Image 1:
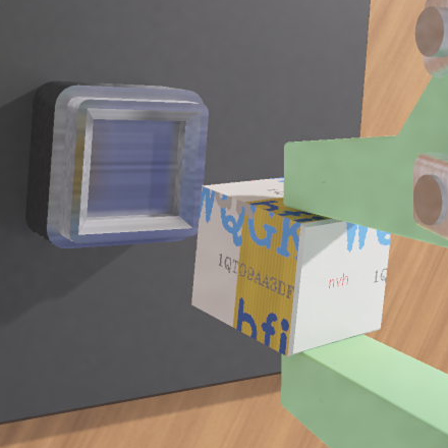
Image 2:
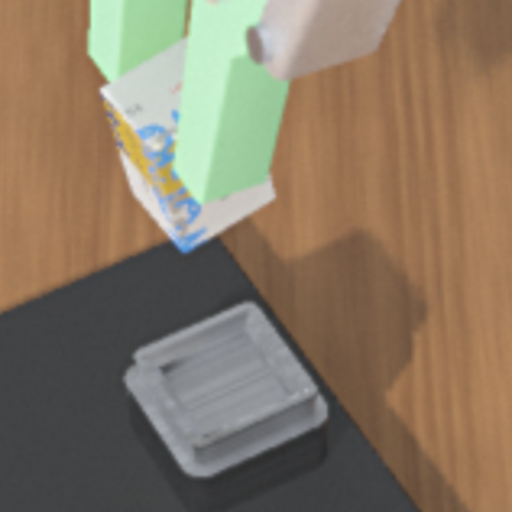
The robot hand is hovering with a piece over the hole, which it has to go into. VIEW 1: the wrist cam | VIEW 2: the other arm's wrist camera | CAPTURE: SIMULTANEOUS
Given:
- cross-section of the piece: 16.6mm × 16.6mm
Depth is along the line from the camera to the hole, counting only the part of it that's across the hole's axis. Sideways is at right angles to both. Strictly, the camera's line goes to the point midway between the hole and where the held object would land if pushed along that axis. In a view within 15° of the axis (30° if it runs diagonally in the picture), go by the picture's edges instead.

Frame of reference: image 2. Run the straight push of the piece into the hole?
Not yet. Tilt the piece's back end 10° right, pivoting on its leading end. Move the piece 2 mm right and 4 mm closer to the camera. Then slide it straight in.
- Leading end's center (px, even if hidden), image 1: (242, 237)
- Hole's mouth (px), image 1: (142, 170)
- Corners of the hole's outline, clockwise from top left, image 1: (97, 120), (190, 122), (183, 217), (90, 222)
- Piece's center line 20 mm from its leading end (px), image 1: (341, 278)
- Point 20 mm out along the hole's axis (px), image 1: (195, 189)
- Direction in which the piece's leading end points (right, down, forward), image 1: [-0.71, -0.15, 0.69]
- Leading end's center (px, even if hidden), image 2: (203, 197)
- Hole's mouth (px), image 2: (224, 372)
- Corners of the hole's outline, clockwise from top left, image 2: (157, 358), (244, 319), (293, 387), (204, 427)
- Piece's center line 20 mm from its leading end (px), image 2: (175, 93)
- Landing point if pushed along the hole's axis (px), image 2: (212, 355)
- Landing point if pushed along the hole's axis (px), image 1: (140, 196)
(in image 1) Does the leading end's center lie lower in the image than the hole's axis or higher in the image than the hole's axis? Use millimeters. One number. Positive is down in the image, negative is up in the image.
+4
